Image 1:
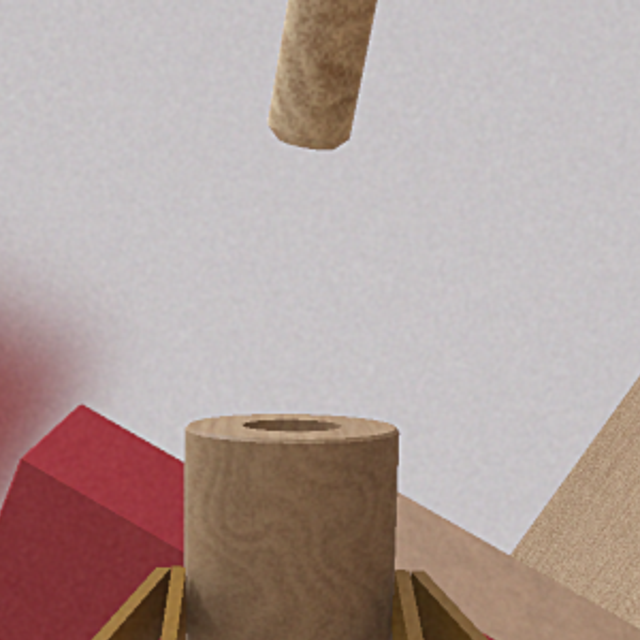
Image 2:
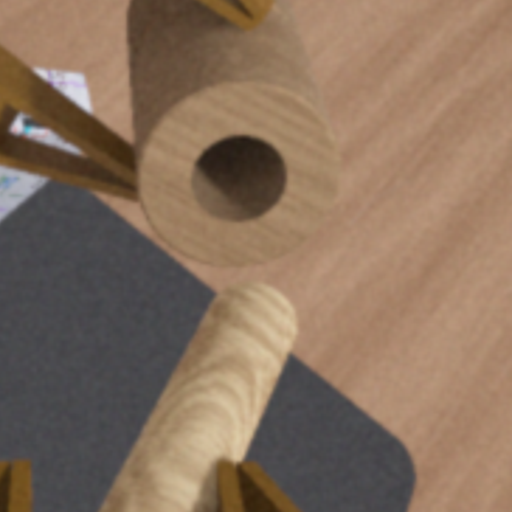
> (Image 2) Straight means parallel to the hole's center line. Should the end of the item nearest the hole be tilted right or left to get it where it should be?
left
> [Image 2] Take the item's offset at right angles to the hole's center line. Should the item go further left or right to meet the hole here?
right
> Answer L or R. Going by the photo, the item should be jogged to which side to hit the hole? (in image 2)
R
